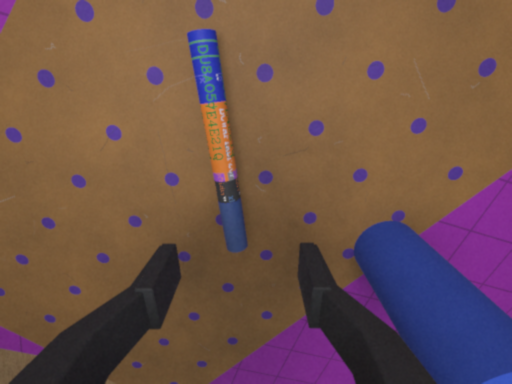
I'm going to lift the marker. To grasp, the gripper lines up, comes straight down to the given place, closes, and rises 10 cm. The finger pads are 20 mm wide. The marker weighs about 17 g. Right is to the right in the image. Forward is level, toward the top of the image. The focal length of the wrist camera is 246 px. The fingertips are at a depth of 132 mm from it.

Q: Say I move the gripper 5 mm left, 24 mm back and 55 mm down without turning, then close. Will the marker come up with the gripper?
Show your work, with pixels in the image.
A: Open fingertips: (197, 240) and (279, 239)
Their height above the table: 3 mm
Way in: clear.
The fingers overlap it by 13 mm from their tips.
Width at the pads: 16 mm
Once gripped, the pads press on it head-on.
Weight: about 17 g
Center of mass: (222, 157), 65 mm horizontally from the middle of where it's gripped
The pads can hold that.
Answer: Yes

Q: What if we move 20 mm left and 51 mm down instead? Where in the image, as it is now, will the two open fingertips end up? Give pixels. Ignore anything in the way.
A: (172, 216) and (260, 215)

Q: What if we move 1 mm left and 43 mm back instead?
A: (186, 318) and (292, 317)

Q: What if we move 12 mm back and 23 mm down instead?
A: (191, 253) and (291, 252)

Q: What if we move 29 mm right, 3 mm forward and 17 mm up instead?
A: (230, 278) and (366, 277)
